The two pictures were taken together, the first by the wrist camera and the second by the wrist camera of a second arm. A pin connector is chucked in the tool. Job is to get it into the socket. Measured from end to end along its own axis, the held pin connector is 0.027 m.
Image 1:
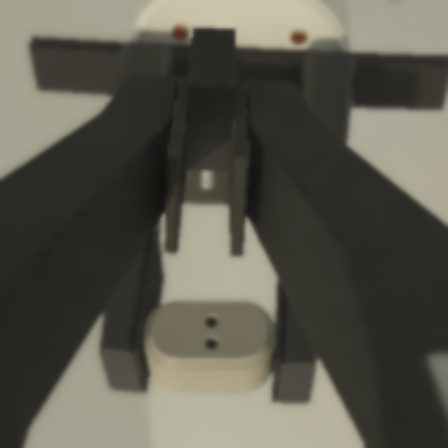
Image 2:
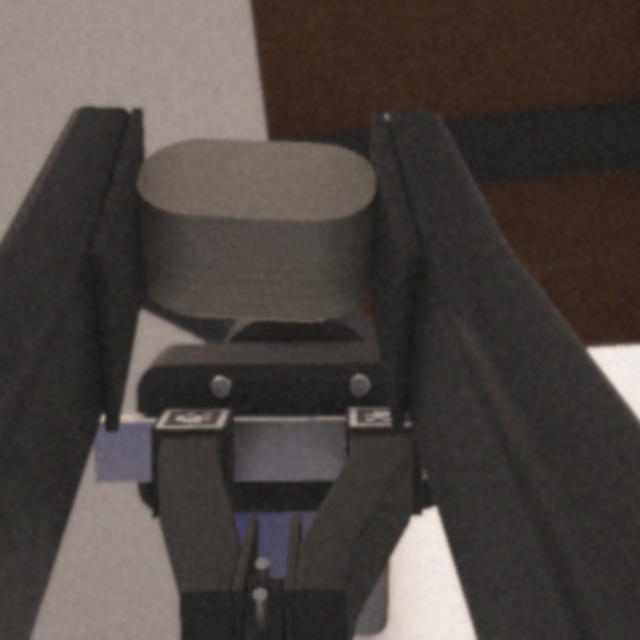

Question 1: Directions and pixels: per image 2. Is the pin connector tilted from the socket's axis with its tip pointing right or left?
Left
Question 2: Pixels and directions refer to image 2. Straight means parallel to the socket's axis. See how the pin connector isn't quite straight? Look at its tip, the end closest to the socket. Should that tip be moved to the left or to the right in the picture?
Right
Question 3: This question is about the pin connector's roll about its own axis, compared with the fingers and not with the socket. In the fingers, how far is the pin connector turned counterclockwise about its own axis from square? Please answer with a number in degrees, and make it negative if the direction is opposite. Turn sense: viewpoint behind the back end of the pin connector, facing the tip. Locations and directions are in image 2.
0.0
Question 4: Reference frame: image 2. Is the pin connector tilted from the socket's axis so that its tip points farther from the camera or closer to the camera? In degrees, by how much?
1.1° closer
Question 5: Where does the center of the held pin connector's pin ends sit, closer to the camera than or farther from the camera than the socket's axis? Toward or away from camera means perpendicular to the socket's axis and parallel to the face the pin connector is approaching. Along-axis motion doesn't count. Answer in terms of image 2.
Closer
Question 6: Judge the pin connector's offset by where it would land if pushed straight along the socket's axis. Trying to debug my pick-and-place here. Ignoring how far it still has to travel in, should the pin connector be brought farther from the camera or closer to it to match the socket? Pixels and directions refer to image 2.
Farther
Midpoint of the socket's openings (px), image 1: (211, 332)
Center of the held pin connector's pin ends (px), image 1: (207, 170)
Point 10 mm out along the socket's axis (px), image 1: (210, 311)
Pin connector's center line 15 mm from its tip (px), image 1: (210, 111)
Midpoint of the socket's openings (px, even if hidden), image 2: (261, 284)
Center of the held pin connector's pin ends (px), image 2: (261, 578)
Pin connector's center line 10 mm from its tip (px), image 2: (264, 619)
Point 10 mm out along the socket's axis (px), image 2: (261, 345)
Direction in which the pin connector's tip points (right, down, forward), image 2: [-0.01, -0.85, -0.53]
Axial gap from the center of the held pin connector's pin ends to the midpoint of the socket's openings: 51.2 mm
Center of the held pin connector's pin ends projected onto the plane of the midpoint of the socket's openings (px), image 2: (261, 307)
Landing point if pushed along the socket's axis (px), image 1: (213, 313)
